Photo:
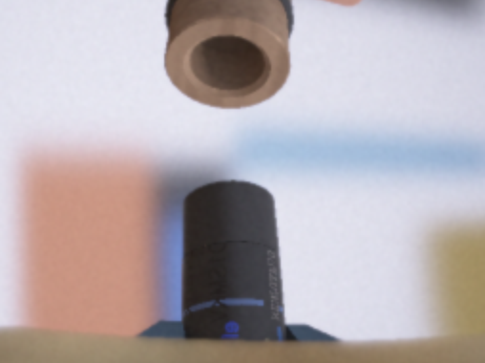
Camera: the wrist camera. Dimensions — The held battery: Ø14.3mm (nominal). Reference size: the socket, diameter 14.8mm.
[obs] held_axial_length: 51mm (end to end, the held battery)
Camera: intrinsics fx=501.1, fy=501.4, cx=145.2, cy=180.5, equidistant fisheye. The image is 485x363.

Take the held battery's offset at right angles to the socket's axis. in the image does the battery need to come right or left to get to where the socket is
left

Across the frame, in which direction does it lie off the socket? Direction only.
right

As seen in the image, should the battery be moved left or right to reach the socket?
Left

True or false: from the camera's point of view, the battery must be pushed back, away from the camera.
True

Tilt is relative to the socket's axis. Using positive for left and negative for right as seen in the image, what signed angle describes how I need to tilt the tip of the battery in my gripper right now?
-6°

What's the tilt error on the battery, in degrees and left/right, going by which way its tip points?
6° left
